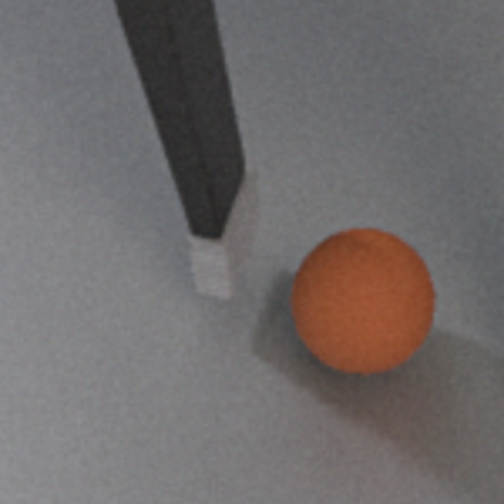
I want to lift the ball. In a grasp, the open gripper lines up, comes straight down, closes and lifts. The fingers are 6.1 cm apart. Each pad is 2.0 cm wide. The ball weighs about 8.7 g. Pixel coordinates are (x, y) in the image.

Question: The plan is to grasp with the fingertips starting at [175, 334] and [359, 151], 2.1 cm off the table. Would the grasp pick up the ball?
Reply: No
